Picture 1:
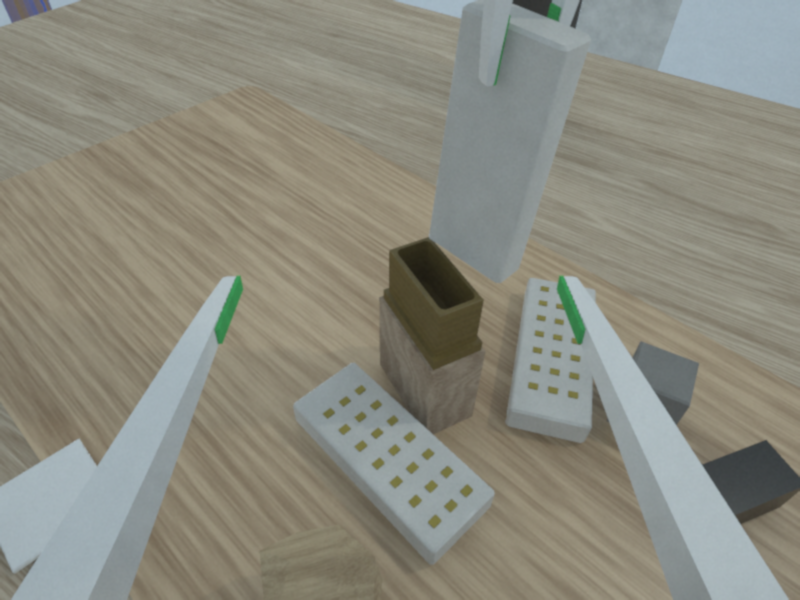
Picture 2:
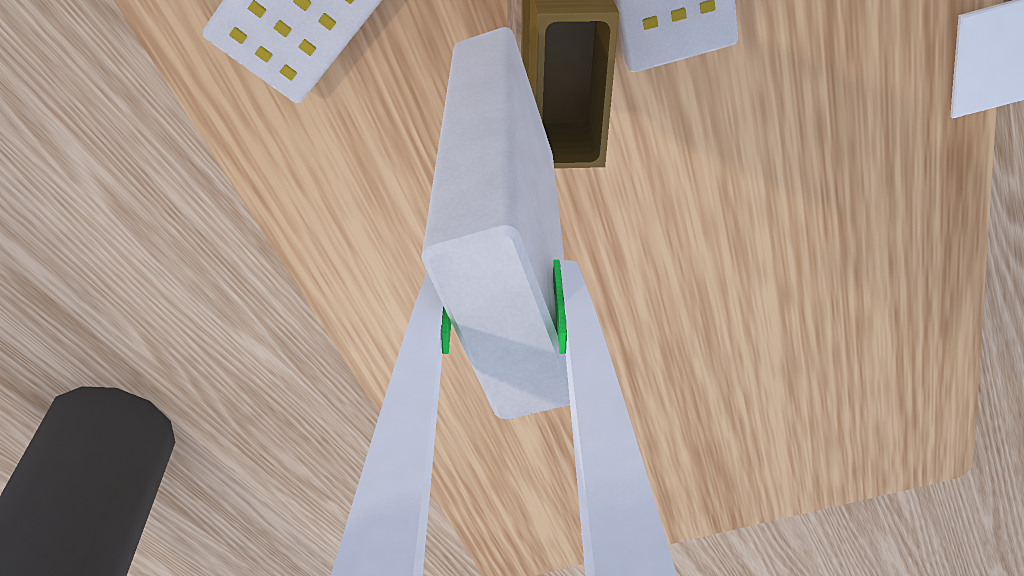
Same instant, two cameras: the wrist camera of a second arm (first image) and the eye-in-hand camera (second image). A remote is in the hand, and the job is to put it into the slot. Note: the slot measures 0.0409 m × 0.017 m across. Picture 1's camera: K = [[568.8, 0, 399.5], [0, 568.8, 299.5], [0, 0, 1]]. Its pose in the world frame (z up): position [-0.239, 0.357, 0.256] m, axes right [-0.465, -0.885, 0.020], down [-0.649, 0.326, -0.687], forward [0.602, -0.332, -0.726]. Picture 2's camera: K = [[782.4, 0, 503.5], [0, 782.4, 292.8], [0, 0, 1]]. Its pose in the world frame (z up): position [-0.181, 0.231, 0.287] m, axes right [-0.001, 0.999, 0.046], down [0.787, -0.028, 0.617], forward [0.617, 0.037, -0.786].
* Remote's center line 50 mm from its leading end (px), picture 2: (505, 195)
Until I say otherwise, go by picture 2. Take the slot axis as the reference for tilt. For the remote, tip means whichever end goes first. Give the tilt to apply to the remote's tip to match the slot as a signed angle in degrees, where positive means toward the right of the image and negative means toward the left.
-2°
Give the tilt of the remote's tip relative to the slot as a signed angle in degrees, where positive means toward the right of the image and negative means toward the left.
+2°
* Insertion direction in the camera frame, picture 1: [-0.02, 0.69, 0.73]
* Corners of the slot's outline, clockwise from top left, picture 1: (395, 250), (428, 239), (477, 297), (441, 311)
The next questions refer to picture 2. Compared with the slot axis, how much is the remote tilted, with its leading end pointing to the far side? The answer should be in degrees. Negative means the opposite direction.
2
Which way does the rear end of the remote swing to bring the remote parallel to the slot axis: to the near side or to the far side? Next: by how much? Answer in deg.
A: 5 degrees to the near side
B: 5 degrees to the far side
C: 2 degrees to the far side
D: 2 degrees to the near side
C
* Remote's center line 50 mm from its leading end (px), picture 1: (495, 153)
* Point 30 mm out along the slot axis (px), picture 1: (439, 217)
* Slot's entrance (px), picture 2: (574, 96)
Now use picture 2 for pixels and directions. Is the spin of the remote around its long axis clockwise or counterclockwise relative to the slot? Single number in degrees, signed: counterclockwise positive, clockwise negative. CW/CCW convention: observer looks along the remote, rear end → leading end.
18
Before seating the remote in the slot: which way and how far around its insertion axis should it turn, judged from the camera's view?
clockwise 18°
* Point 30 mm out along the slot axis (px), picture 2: (588, 148)
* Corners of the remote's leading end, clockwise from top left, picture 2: (456, 46), (507, 29), (549, 157), (502, 170)
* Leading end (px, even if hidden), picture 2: (505, 104)
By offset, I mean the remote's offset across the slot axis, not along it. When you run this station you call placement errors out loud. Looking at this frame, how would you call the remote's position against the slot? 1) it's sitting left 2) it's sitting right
1
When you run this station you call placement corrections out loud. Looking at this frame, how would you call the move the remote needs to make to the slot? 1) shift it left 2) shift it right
2
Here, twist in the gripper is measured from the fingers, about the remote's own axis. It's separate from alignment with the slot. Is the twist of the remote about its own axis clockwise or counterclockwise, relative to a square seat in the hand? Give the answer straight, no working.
Counterclockwise
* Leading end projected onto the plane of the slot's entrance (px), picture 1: (471, 259)
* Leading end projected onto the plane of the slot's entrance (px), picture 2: (504, 98)
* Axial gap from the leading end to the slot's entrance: 3.5 mm
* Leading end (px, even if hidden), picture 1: (472, 253)
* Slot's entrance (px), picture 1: (434, 273)
